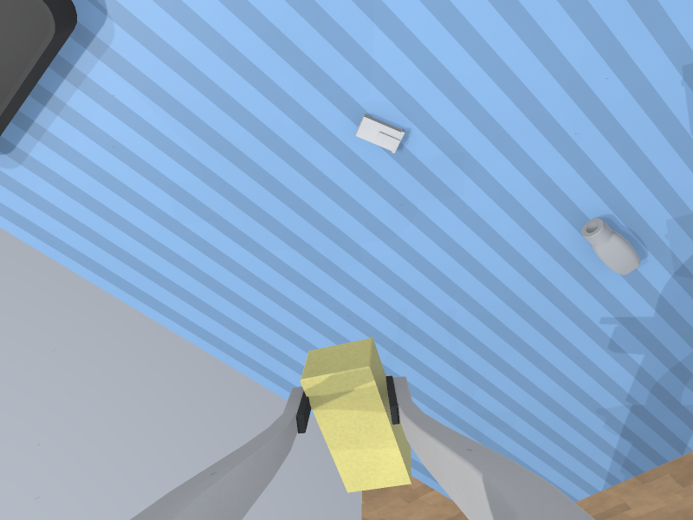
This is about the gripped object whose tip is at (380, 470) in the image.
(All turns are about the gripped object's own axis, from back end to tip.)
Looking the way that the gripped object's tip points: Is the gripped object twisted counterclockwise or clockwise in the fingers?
clockwise

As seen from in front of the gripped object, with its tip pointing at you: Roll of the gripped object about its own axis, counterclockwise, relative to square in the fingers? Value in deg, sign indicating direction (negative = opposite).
+6

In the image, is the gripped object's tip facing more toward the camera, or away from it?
away

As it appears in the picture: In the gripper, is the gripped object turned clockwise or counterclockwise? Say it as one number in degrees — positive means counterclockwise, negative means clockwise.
-6

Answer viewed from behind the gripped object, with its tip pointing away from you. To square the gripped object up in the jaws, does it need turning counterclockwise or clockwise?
counterclockwise
